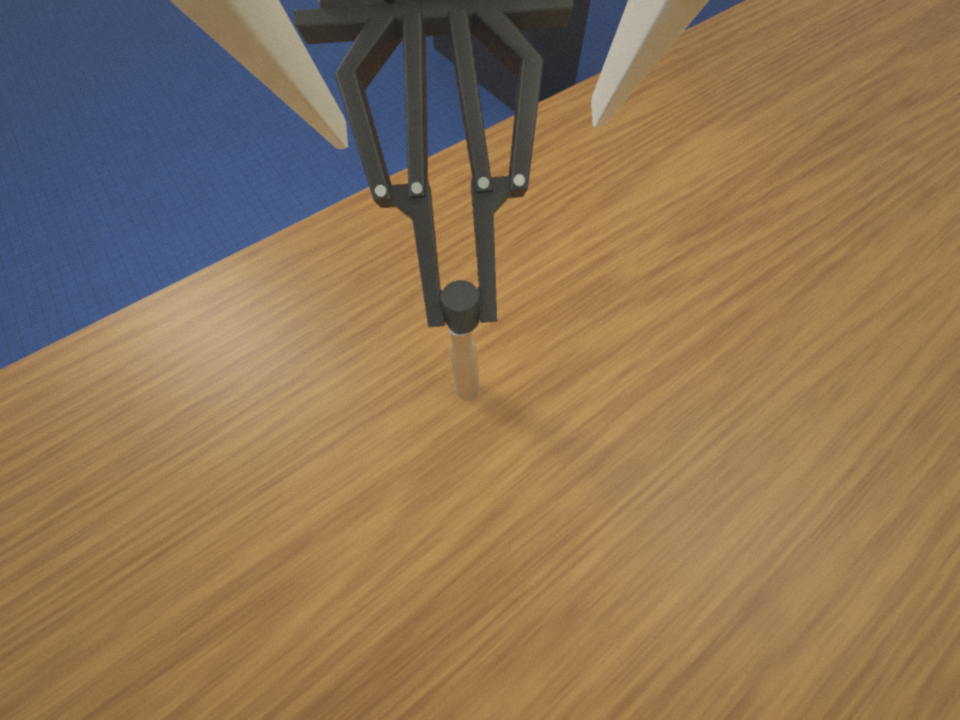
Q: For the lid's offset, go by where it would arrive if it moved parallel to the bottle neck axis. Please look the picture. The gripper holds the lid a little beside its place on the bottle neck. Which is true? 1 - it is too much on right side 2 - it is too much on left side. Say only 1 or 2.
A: 1

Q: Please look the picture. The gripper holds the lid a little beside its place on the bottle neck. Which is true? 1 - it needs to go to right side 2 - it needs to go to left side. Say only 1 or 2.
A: 2

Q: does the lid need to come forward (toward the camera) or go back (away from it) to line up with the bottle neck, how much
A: back, 2.4 mm
